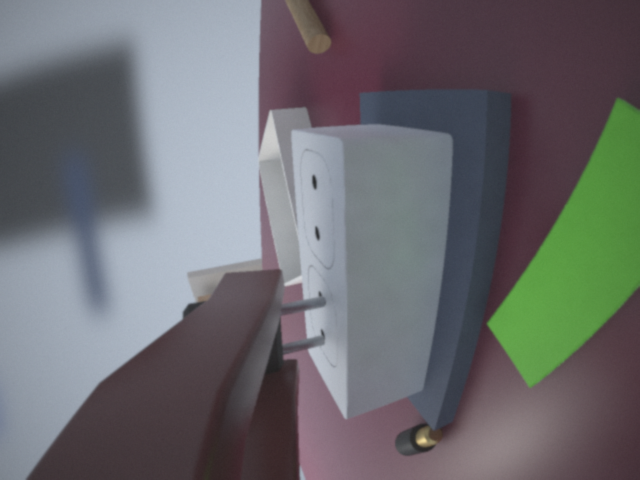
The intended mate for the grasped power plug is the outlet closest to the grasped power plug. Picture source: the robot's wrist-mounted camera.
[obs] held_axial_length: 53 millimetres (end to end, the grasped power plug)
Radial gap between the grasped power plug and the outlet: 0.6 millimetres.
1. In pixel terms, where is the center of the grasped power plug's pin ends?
(323, 321)

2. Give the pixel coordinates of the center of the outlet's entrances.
(321, 317)

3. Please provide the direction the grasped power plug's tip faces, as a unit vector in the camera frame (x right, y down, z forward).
[0.93, -0.13, 0.35]

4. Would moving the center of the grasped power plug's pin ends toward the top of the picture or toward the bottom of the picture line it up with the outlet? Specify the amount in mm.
up, 1.9 mm

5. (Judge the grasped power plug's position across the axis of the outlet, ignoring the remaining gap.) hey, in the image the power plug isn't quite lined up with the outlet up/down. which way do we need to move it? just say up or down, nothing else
up

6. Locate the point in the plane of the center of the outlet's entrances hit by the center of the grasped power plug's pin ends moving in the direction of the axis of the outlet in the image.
(325, 320)

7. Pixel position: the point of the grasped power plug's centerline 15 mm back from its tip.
(287, 329)

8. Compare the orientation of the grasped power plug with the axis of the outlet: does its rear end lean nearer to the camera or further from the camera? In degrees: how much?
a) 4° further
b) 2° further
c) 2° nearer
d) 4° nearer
d

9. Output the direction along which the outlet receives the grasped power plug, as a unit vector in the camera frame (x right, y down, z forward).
[0.94, -0.18, 0.30]

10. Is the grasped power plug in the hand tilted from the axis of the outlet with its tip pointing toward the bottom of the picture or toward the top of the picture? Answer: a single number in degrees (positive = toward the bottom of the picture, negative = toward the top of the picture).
1

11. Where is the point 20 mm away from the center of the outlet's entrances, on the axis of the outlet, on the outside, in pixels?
(274, 328)

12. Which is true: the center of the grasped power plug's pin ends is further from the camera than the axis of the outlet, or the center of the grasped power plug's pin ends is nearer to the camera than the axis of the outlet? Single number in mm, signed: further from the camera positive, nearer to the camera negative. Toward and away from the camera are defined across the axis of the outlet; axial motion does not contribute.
-4.4

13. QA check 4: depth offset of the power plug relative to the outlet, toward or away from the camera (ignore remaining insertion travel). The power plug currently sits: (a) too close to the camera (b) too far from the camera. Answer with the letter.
a

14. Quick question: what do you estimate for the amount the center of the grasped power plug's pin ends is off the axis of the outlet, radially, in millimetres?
4.8 mm

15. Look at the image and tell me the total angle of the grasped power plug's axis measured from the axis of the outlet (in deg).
4°
